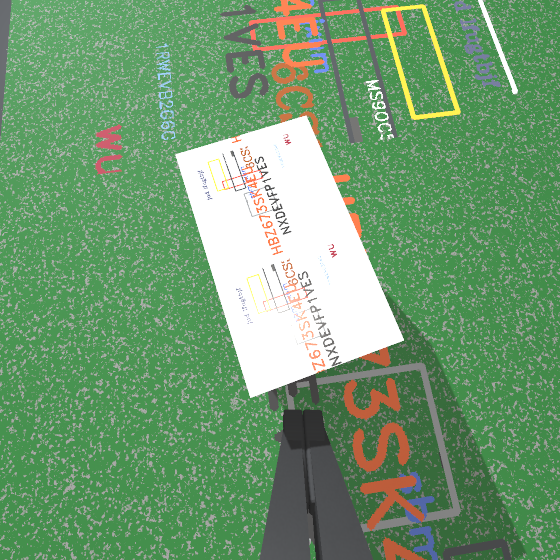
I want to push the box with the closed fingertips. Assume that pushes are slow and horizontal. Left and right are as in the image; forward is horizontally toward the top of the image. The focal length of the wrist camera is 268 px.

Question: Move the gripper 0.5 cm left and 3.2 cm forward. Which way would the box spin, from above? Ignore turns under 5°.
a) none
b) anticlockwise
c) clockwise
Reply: a

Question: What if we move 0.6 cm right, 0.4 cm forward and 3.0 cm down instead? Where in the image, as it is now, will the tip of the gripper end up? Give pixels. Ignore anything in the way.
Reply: (308, 392)

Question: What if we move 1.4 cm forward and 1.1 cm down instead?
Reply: (299, 378)
